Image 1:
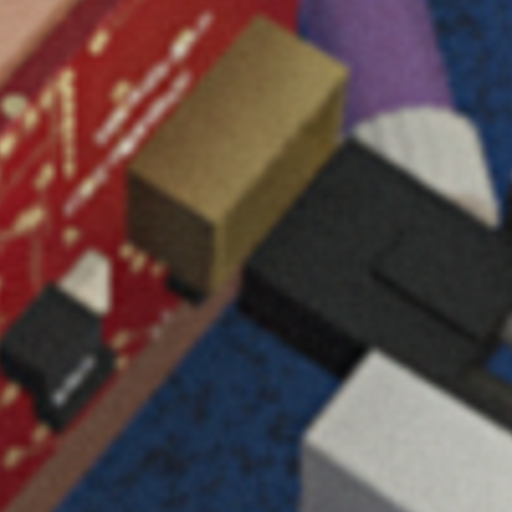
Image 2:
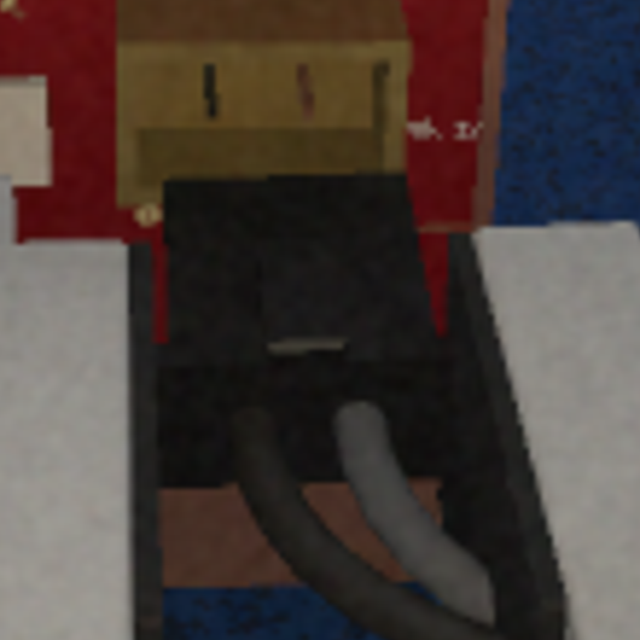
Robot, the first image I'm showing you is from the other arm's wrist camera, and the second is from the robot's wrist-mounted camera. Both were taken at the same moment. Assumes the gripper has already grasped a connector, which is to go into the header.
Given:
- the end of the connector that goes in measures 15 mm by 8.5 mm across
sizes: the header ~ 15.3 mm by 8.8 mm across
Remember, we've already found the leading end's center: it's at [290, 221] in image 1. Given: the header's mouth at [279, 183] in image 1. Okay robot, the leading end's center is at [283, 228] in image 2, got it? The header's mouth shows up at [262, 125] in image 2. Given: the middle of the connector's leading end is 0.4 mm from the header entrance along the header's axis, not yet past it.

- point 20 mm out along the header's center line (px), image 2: [282, 302]
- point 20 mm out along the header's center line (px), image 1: [492, 314]
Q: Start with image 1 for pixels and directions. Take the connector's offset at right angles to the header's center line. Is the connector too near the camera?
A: No
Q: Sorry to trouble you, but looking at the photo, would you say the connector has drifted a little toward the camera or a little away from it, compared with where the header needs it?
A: away
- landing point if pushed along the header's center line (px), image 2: [283, 225]
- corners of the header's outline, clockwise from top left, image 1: [338, 87], [331, 148], [221, 278], [224, 220]
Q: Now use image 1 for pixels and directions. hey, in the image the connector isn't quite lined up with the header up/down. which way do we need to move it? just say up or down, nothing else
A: up
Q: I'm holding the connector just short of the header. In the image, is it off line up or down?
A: down
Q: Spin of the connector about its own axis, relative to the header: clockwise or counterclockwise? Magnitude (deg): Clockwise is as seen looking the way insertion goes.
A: counterclockwise, 1 deg
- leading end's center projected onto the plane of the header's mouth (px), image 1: [286, 218]
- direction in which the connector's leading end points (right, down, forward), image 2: [-0.03, -0.45, 0.89]
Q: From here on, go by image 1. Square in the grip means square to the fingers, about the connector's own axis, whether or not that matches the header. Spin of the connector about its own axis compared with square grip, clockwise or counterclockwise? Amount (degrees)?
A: 0 deg
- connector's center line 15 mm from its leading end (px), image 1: [444, 323]
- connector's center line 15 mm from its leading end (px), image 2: [300, 378]
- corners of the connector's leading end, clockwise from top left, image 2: [162, 176], [405, 168], [400, 278], [165, 286]
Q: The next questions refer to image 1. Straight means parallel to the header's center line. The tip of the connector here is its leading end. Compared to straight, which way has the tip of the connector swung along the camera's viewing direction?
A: Toward the camera
